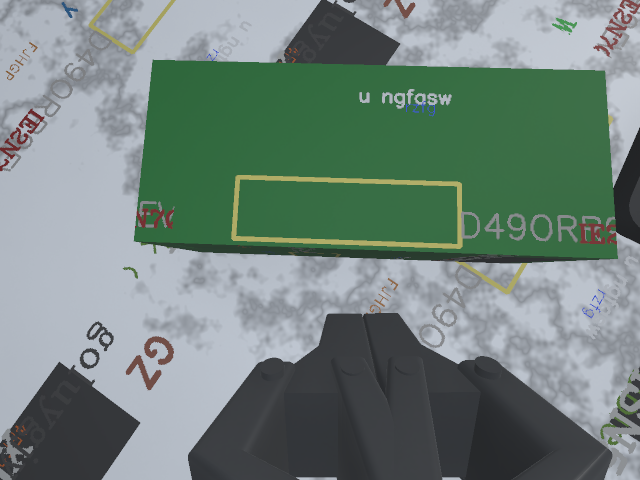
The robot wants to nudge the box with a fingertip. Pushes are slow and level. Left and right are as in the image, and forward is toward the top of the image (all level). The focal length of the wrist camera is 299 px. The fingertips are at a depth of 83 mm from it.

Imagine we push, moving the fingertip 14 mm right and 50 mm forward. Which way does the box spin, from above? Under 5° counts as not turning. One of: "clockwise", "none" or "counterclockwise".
counterclockwise

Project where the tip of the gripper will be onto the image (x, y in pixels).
[408, 170]

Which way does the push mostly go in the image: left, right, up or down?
up

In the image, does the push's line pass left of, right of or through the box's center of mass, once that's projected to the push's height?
Right of it

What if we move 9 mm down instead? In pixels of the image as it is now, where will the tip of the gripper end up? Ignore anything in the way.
[358, 339]

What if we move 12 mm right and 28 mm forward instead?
[403, 244]

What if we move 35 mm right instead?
[488, 347]
